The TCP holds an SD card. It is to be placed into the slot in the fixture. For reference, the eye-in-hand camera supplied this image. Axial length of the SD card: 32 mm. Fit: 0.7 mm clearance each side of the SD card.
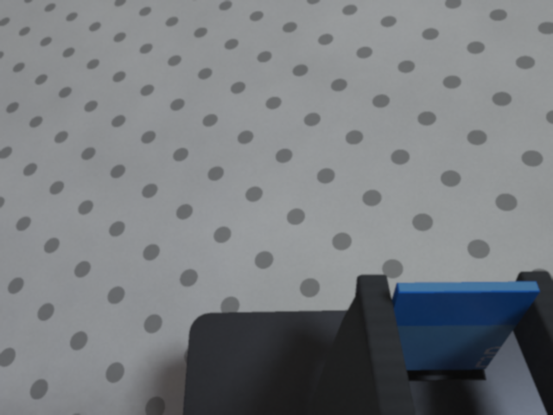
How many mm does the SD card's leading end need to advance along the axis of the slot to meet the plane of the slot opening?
4.0 mm

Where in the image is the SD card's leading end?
(428, 365)

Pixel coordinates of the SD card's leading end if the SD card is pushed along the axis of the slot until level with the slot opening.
(424, 369)

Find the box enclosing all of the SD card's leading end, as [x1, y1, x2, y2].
[372, 360, 485, 370]

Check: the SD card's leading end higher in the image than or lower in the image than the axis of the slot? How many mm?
higher, 0.4 mm

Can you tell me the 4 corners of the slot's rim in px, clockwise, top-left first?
(367, 364), (481, 362), (484, 378), (369, 380)

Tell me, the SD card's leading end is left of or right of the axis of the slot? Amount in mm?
left, 0.2 mm

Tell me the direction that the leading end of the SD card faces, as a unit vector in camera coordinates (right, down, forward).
[0.01, 0.65, 0.76]

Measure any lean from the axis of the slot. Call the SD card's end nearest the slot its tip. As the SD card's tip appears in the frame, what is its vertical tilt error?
Tip tilted down

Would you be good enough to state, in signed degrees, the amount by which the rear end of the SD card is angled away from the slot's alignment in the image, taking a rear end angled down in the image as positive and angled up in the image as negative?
-10.6°

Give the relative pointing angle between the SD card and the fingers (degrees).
81.1 degrees

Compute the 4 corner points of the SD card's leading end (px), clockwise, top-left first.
(372, 361), (482, 360), (485, 369), (374, 370)

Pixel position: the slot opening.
(425, 371)

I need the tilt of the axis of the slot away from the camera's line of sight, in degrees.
18.2 degrees

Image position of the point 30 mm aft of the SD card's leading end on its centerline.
(464, 292)
